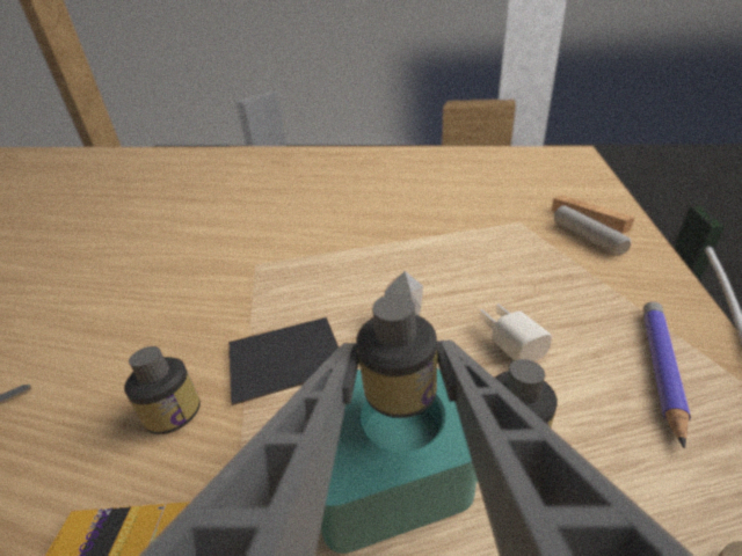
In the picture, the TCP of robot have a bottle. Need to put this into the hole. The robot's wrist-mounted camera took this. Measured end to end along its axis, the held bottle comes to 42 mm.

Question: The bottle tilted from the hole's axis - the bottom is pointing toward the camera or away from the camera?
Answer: Away
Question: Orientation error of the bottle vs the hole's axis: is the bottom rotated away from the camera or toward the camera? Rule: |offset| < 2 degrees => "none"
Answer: Away
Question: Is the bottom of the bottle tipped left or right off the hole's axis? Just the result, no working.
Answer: Right
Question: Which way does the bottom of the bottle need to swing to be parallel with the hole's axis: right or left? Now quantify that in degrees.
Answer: Left, 1.6 degrees
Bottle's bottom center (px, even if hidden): x=400, y=390
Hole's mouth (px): x=401, y=412
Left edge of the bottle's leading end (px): x=369, y=391
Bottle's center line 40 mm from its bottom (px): x=393, y=311
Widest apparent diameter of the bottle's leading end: 62 px
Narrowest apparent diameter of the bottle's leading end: 50 px
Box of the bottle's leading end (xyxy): [369, 366, 431, 417]
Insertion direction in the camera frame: [0.07, 0.85, 0.53]
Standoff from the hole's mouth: 13.7 mm
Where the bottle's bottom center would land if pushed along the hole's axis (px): x=401, y=413
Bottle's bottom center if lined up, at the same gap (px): x=400, y=389
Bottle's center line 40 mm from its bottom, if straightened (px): x=397, y=307
